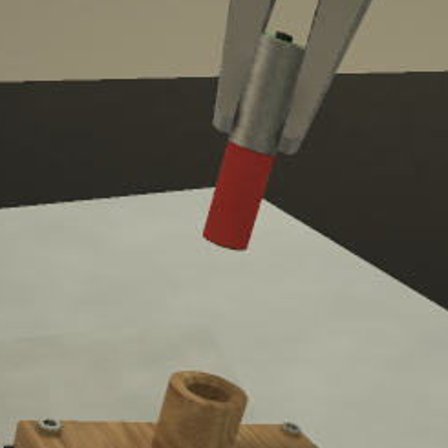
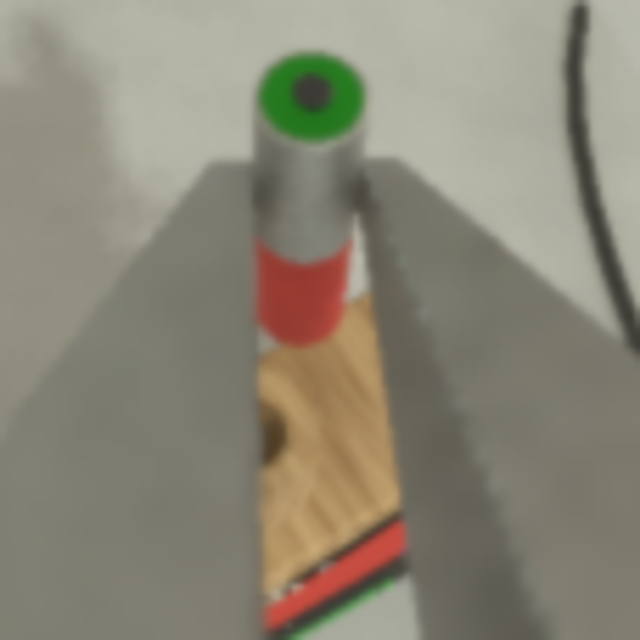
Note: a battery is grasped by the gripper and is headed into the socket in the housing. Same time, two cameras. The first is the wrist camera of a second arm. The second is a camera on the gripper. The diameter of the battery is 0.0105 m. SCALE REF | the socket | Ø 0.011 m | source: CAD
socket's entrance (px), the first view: [209, 388]
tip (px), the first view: [224, 243]
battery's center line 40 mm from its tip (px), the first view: [277, 60]
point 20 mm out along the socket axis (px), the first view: [231, 314]
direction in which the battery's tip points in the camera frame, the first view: [-0.32, 0.88, 0.36]
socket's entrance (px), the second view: [247, 430]
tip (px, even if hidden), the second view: [299, 306]
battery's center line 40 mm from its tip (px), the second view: [310, 120]
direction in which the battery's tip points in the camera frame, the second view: [-0.03, 0.48, 0.88]
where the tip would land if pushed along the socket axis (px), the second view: [292, 416]
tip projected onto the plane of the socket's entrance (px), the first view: [183, 384]

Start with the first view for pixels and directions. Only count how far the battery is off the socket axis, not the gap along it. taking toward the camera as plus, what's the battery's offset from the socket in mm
+2 mm

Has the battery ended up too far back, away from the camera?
No

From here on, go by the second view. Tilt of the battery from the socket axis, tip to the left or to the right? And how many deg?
0°
